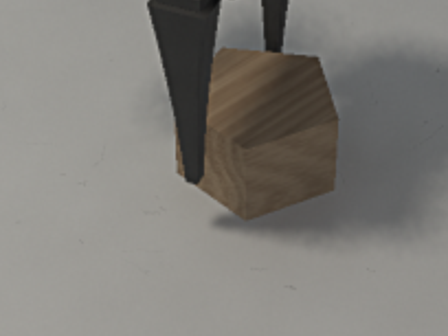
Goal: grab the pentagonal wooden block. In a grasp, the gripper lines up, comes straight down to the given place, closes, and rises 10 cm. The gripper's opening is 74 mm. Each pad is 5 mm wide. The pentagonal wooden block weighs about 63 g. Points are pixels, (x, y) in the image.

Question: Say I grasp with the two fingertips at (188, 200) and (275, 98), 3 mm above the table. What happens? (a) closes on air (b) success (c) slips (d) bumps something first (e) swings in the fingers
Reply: b
